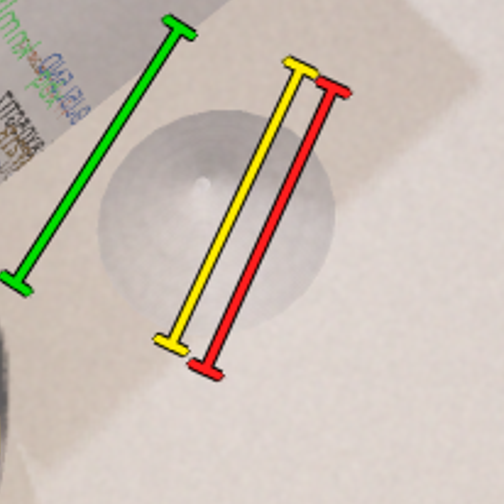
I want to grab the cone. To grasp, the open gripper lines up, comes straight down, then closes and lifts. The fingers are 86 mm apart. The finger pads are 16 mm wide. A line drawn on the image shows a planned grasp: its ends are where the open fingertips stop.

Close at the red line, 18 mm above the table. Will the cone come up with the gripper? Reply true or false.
false
